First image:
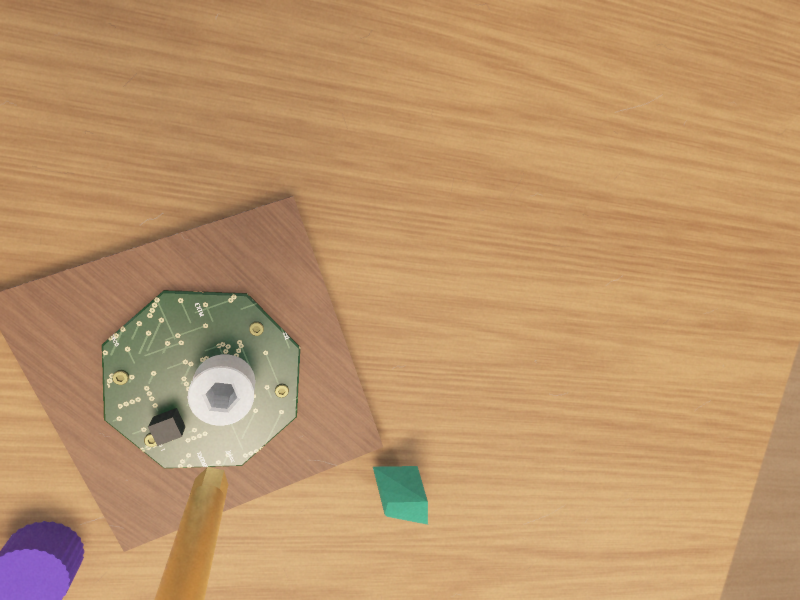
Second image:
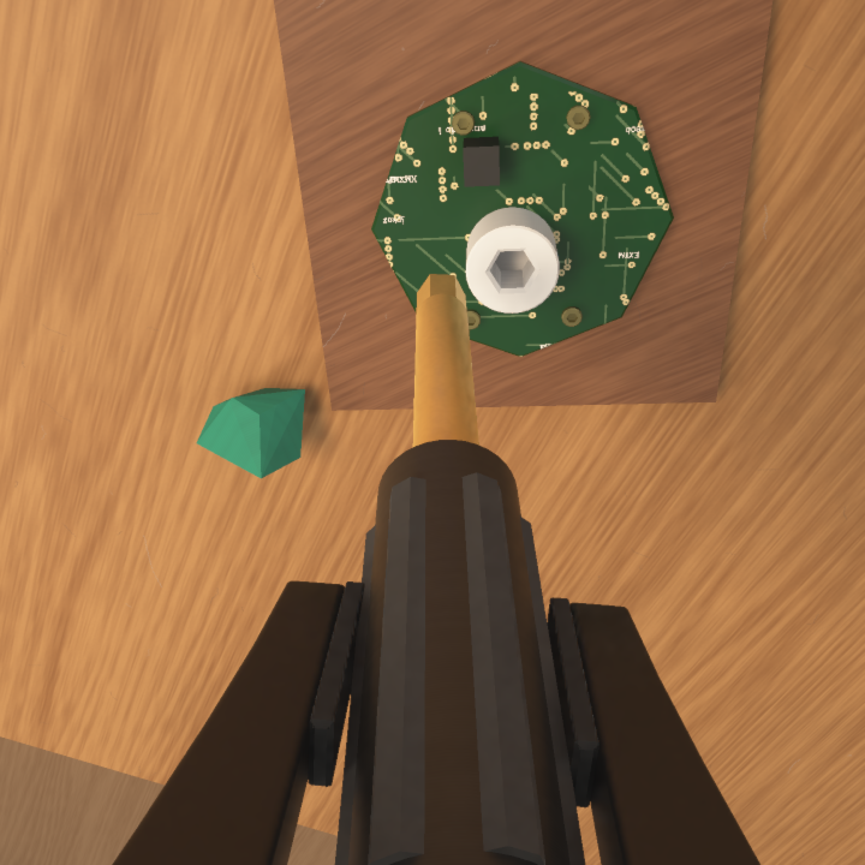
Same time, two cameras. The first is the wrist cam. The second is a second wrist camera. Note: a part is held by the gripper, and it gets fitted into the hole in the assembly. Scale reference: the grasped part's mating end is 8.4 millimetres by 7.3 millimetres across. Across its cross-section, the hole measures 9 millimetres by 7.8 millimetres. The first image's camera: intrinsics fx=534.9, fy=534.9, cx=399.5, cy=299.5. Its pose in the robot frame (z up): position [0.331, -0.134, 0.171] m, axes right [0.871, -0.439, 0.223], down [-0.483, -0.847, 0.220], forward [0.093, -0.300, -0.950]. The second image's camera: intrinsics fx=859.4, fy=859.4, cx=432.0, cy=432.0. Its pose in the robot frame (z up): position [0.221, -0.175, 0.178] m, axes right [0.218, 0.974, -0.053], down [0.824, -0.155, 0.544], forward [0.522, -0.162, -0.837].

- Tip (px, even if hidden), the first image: (212, 480)
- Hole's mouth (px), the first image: (221, 396)
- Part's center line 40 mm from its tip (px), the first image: (183, 586)
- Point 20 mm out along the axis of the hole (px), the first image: (213, 427)
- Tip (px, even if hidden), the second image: (441, 293)
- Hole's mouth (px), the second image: (512, 271)
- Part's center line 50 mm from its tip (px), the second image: (446, 454)
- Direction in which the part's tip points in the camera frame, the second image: [0.00, -0.54, 0.84]
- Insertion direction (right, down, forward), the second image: [0.05, -0.54, 0.84]
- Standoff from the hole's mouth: 21.7 mm
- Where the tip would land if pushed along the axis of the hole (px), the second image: (446, 247)
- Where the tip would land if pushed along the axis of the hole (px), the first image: (220, 440)

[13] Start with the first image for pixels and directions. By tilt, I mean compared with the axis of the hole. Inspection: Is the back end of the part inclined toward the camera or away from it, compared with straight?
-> The back end is inclined 3° toward the camera.

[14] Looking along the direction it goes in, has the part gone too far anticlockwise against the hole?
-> No

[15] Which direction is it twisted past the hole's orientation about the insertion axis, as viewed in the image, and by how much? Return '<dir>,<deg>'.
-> clockwise,6

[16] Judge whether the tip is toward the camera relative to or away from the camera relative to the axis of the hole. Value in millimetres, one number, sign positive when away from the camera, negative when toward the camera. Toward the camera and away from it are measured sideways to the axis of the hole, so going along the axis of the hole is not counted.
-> 13.8

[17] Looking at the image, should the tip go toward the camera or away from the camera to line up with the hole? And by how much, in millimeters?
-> Toward, 13.8 mm

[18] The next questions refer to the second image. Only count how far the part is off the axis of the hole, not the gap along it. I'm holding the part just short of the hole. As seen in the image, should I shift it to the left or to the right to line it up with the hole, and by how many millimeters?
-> To the right, 13.1 mm

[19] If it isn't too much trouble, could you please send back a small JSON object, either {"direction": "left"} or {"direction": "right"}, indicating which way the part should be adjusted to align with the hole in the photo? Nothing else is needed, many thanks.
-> {"direction": "right"}
